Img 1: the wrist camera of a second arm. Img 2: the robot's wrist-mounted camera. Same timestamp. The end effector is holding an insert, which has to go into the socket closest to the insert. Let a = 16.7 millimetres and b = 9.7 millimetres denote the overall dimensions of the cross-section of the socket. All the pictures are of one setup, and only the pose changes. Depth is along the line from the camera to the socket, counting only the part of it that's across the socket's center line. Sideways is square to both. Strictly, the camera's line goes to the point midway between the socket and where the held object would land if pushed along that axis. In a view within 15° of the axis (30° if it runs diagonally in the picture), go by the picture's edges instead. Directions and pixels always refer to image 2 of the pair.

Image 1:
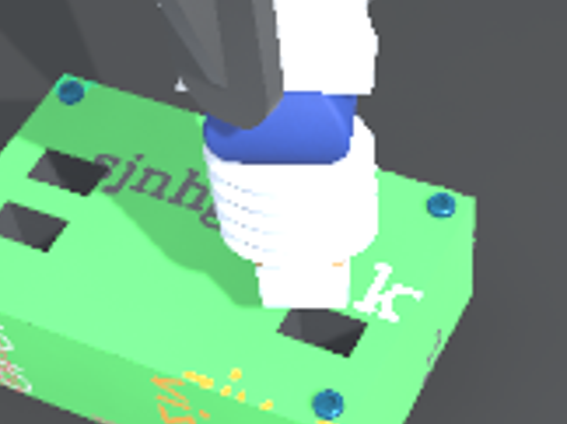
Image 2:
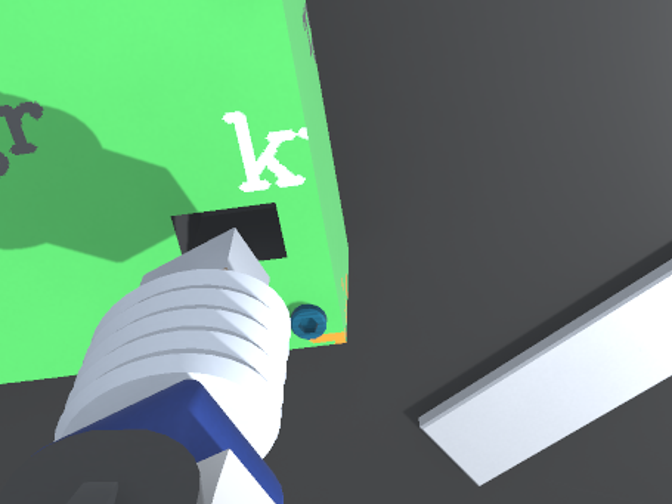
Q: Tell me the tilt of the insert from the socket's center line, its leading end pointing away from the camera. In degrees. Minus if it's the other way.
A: 0
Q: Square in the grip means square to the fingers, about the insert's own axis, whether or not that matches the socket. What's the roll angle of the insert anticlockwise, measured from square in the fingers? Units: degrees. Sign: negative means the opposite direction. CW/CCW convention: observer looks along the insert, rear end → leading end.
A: 28
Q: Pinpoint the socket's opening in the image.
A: (229, 237)
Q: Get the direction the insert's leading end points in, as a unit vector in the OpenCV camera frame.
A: [0.00, -0.61, 0.79]

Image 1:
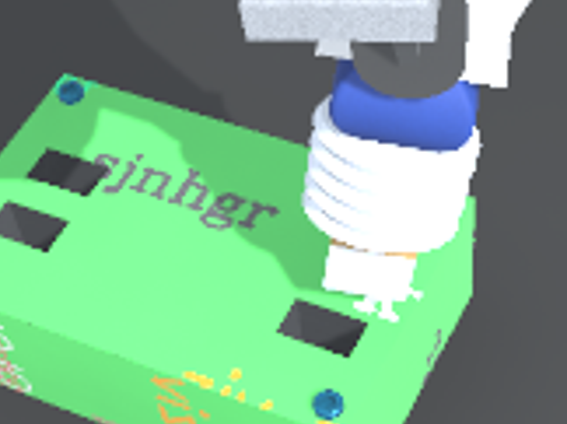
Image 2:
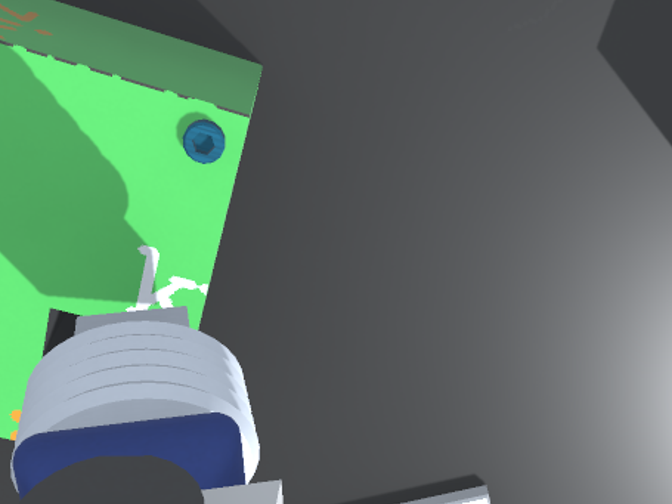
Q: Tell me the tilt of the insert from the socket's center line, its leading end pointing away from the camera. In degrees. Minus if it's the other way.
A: 8
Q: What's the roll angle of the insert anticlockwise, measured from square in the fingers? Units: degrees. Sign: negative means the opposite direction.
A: -2
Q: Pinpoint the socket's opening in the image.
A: (97, 346)
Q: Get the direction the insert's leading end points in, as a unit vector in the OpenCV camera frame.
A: [-0.21, -0.46, 0.86]
